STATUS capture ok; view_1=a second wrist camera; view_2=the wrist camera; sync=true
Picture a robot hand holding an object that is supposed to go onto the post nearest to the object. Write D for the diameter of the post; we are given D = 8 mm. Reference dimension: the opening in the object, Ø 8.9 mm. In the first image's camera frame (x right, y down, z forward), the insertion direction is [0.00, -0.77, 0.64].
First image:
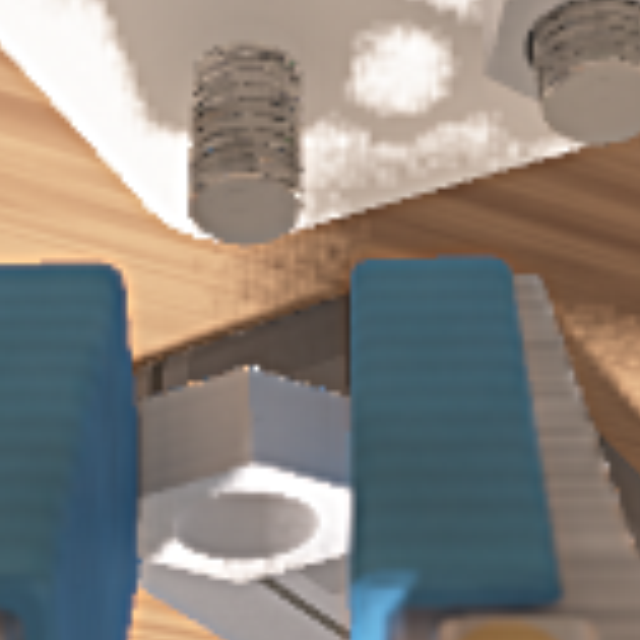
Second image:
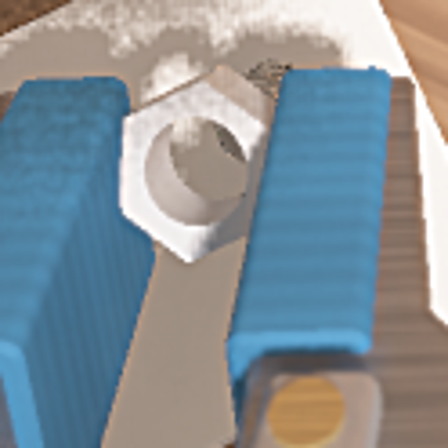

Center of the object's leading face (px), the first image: (241, 427)
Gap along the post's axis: 15.2 mm
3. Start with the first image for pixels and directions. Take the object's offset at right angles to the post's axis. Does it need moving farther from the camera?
No.
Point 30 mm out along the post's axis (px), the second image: (176, 227)
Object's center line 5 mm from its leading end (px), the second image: (202, 164)
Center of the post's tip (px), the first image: (244, 213)
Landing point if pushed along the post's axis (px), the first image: (246, 230)
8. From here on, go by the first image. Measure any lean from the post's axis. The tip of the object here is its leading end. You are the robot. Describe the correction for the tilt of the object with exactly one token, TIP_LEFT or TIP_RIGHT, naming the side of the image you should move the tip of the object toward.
TIP_RIGHT
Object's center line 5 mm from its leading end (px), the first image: (244, 499)
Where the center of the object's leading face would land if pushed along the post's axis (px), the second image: (252, 105)
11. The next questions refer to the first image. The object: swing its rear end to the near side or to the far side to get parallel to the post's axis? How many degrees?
0°
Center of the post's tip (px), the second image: (252, 124)
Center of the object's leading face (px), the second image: (218, 148)
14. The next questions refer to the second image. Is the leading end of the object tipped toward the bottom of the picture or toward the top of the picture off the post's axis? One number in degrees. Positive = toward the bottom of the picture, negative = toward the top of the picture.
0
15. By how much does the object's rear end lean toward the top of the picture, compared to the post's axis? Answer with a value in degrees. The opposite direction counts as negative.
0
